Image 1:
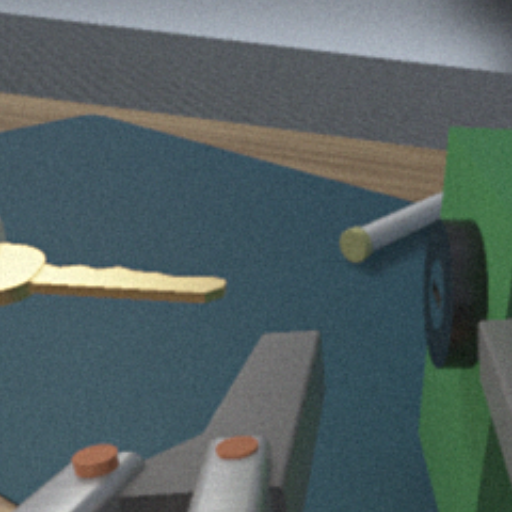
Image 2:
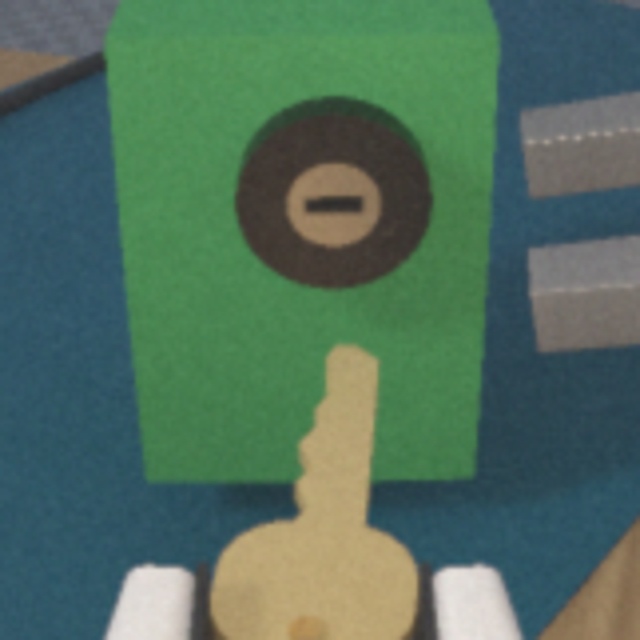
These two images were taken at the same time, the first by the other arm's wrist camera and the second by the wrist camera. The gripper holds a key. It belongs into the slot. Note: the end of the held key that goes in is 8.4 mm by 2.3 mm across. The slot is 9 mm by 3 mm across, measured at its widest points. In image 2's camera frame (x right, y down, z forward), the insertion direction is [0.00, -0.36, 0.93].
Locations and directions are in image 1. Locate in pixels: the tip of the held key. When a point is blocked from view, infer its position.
x=224, y=288
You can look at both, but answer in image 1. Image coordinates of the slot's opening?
x=436, y=294
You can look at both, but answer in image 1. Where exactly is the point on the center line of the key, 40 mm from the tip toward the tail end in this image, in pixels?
x=5, y=275
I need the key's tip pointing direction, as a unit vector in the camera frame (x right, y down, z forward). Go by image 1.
[0.99, 0.06, 0.12]
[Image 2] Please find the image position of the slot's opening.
x=334, y=205
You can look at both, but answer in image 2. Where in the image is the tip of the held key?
x=346, y=353
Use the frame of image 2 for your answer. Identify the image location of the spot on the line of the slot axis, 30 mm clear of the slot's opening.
x=337, y=312
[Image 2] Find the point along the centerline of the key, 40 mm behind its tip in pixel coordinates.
x=318, y=574
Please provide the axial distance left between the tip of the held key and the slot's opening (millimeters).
42 mm
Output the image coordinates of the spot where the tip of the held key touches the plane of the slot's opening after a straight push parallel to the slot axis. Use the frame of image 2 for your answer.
x=340, y=196
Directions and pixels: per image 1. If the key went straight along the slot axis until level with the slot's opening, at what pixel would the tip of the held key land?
x=438, y=289
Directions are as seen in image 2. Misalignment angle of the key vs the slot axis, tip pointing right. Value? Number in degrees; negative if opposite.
5
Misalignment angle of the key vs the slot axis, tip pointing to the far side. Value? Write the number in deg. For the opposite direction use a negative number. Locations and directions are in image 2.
1
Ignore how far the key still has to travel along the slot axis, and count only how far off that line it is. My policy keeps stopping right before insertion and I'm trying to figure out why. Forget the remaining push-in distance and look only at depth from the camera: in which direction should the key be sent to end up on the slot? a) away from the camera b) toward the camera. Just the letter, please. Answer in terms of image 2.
a
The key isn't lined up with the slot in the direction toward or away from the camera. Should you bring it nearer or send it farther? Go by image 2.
Farther
